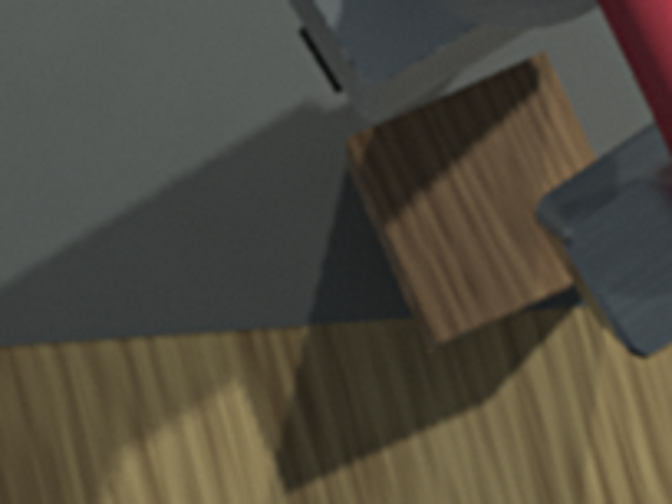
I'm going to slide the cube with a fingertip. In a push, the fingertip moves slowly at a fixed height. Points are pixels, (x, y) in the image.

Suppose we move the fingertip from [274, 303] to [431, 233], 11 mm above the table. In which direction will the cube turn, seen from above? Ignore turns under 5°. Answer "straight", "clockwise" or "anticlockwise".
straight
